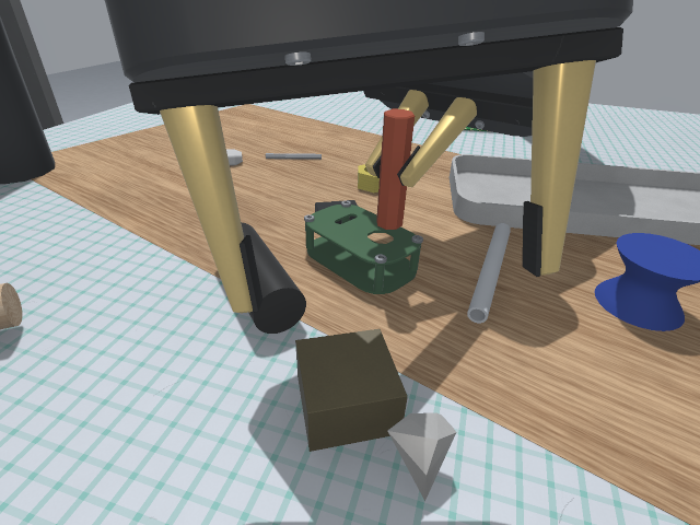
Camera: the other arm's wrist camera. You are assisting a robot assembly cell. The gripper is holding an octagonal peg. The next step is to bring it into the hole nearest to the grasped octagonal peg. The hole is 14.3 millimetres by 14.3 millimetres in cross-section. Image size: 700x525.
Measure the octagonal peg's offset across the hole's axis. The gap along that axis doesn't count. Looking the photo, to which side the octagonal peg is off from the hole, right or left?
Right
